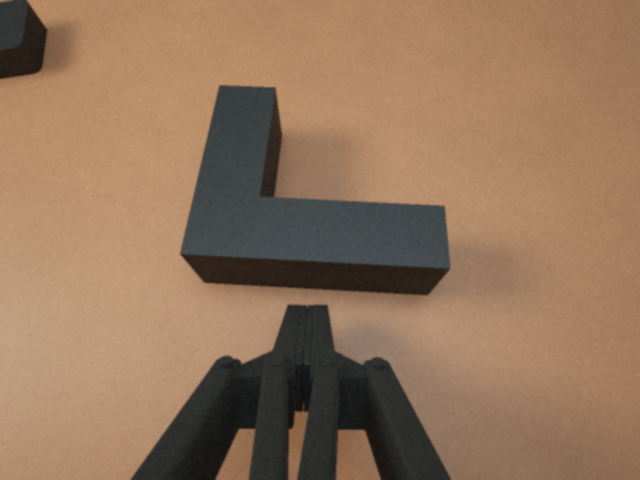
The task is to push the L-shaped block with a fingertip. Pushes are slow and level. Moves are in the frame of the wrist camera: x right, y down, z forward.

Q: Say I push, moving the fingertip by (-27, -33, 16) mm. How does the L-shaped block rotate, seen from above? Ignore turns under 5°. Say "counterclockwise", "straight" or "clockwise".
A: clockwise

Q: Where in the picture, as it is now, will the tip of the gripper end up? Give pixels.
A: (248, 244)

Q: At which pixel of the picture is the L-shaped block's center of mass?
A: (287, 212)

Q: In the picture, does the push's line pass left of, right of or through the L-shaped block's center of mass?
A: Left of it
